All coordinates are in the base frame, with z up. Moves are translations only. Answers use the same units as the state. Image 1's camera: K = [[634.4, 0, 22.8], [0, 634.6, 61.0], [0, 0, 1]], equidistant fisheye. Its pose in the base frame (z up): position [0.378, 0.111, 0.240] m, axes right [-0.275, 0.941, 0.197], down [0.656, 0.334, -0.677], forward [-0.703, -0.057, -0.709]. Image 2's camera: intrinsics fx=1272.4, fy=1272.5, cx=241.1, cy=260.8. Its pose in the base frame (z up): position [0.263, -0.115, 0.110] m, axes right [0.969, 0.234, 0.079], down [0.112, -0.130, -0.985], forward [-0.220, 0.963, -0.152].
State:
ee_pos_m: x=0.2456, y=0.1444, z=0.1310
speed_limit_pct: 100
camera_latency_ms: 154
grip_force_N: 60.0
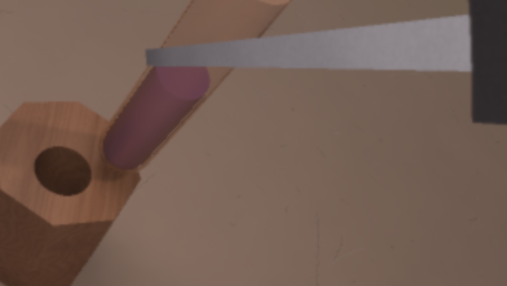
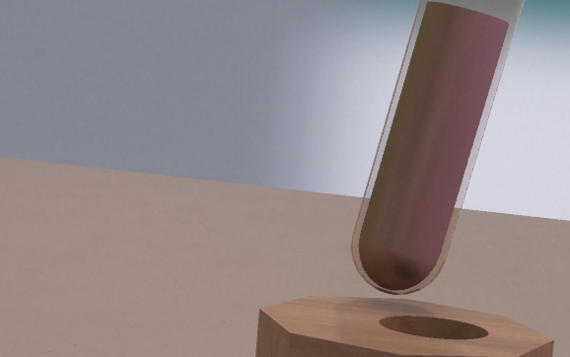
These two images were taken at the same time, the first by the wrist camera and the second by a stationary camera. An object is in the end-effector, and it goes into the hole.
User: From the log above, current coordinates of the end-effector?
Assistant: x=0.2456, y=0.1444, z=0.1310
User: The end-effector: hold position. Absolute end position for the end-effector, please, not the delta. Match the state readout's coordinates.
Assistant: x=0.2456, y=0.1444, z=0.1310
